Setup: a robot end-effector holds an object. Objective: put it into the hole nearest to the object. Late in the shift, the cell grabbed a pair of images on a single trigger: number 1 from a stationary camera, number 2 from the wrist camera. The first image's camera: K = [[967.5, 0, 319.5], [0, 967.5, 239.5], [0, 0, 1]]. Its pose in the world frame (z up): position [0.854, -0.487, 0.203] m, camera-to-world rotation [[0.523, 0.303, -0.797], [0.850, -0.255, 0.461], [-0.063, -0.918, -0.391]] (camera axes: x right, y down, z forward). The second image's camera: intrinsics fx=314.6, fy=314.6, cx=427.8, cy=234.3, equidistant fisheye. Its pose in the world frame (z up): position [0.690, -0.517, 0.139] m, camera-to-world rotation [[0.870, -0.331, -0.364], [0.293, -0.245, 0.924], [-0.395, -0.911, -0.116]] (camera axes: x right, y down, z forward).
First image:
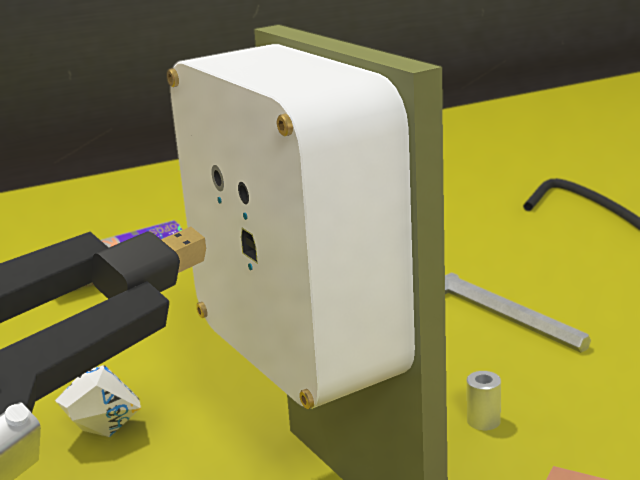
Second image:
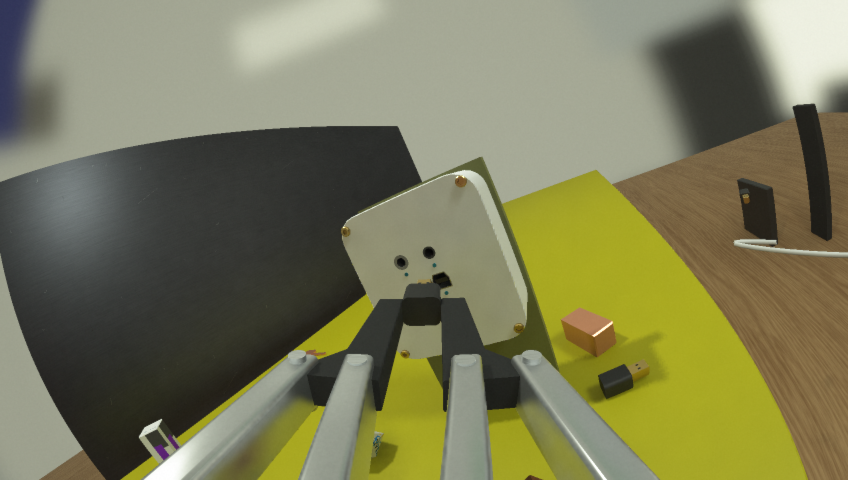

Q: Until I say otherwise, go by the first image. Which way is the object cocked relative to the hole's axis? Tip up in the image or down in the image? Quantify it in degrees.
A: up, 7°

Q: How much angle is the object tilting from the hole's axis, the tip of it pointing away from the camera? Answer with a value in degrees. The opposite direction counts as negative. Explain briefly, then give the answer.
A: If it were straight, the object would be seen about 70° from end-on
It's seen about 55° from end-on
Its tail end leans 70 - 55 = 15° toward the camera, so its tip points away from the camera
Final answer: +15

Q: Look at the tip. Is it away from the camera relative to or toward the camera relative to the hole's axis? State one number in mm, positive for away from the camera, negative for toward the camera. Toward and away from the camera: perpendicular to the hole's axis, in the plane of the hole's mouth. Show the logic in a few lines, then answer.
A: The first image: tip at [196, 242], hole at [248, 244]
The second image: tip at [424, 286], hole at [441, 280]
Let g be the gap along the axis, d the offset away from the first image's camera, and s the offset downward in the first image
s ≈ -4.5 mm
In the first image it looks 13.2 mm out along the axis: 0.92 g + 0.4 d = 13.2
In the second image it looks 6.4 mm out along the axis: 0.46 g + 0.87 d + 0.17 s = 6.4
Solving: g = 14.0 mm, d = 0.8 mm
Final answer: +0.8

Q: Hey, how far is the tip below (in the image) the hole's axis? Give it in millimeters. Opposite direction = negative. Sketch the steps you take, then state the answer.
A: Tip at [196, 242], hole at [248, 244]
Gap along the axis ≈ 14.0 mm
Pushed straight in, it lands at [242, 229]
Its miss has a component of 16.5 px up in the image
Scale that way ≈ 3.64 px/mm
Offset = 16.5 / 3.64 = 4.5 mm
Final answer: -4.5

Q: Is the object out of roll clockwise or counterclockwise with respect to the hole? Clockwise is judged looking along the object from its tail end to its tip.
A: clockwise

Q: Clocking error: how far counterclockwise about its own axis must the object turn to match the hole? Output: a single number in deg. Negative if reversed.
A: +22
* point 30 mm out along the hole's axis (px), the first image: [146, 274]
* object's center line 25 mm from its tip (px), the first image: [122, 275]
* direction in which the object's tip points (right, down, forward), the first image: [0.66, -0.34, 0.67]
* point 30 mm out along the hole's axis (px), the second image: [422, 309]
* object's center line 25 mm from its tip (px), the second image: [422, 307]
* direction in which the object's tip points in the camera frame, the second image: [0.03, -0.14, 0.99]
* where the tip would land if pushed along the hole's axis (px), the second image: [433, 275]
